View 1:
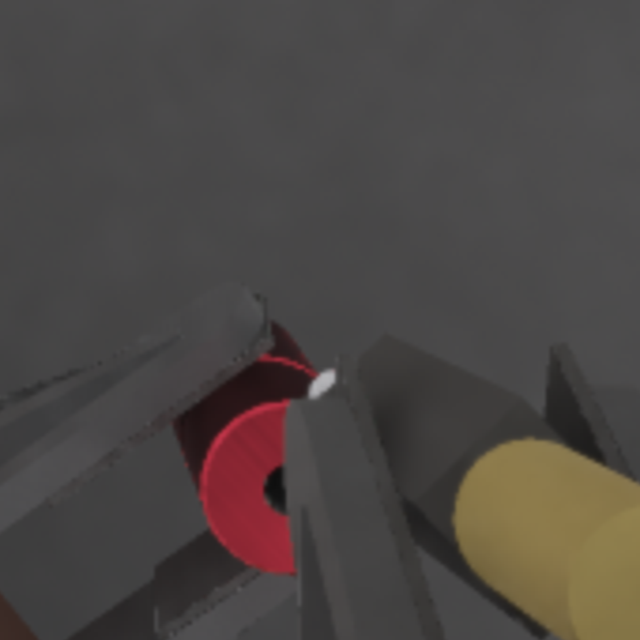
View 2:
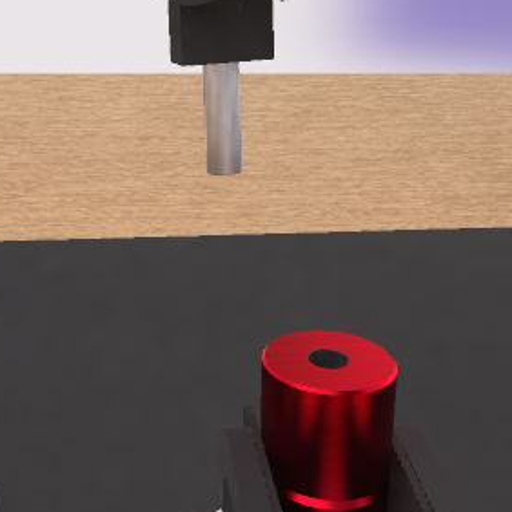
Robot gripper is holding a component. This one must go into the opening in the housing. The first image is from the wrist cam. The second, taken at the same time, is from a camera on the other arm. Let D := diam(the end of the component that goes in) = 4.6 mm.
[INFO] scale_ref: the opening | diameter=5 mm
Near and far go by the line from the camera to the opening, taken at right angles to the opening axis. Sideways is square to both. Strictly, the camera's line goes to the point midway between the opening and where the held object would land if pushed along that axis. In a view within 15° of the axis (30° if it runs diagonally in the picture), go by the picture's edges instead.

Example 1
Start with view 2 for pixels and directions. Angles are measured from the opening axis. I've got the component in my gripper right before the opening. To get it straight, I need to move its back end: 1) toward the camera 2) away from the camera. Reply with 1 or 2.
1

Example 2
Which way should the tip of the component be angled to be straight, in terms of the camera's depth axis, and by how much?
Away from the camera, 7°

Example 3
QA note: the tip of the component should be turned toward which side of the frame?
Left

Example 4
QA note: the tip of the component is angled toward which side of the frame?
Right

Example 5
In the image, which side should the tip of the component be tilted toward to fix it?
Left

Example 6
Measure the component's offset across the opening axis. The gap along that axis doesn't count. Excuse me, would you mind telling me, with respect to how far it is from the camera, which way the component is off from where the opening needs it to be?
Too far from the camera

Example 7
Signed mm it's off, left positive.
13.7 mm
